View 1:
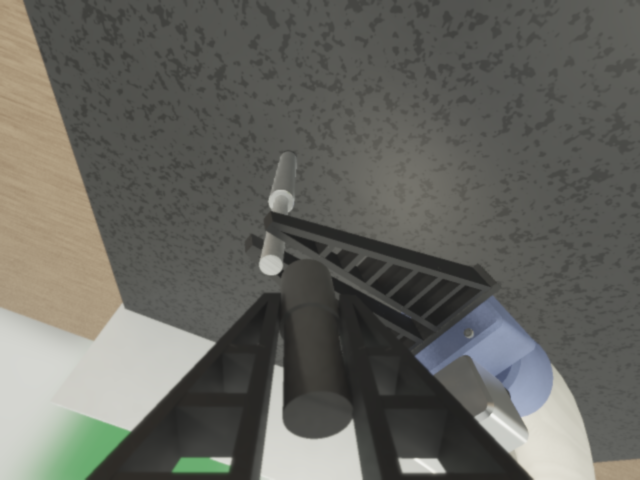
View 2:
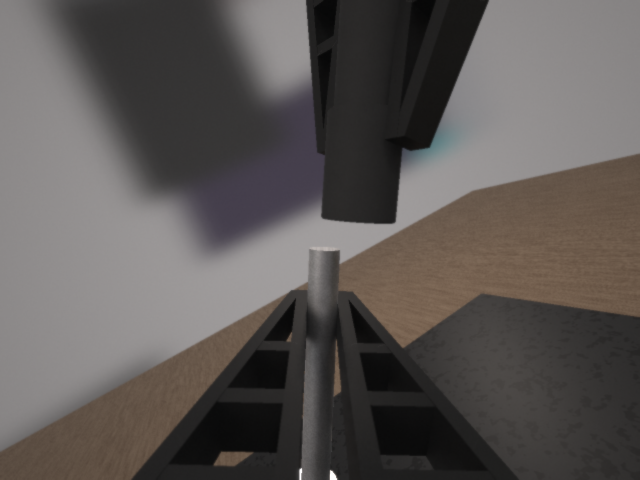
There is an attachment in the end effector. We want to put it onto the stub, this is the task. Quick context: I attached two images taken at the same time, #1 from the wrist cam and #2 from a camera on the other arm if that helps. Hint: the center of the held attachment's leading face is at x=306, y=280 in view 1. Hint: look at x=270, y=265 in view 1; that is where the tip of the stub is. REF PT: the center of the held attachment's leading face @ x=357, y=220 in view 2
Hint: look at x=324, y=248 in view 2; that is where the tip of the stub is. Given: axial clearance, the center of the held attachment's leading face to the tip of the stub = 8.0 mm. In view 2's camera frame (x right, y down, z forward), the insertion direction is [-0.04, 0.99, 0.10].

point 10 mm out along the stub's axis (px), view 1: x=268, y=281
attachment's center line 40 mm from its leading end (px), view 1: x=314, y=379
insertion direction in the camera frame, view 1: [-0.04, -0.44, 0.90]
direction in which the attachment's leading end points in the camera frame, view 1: [-0.08, -0.43, 0.90]
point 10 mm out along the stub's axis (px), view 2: x=326, y=209
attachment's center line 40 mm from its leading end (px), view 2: x=372, y=31
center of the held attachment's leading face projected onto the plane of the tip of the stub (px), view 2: x=356, y=255
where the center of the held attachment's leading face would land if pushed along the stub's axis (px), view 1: x=306, y=268

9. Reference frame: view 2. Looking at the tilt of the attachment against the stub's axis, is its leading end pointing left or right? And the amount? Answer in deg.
left, 1.5°

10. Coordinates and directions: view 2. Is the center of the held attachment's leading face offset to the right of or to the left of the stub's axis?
right

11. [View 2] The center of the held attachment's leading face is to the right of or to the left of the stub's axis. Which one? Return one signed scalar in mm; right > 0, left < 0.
7.7

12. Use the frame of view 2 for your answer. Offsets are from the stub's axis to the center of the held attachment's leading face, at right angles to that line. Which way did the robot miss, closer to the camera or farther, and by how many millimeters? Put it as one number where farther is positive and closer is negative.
-9.6 mm

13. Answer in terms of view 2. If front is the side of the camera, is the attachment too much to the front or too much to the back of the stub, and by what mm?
Too much to the front, 9.6 mm.
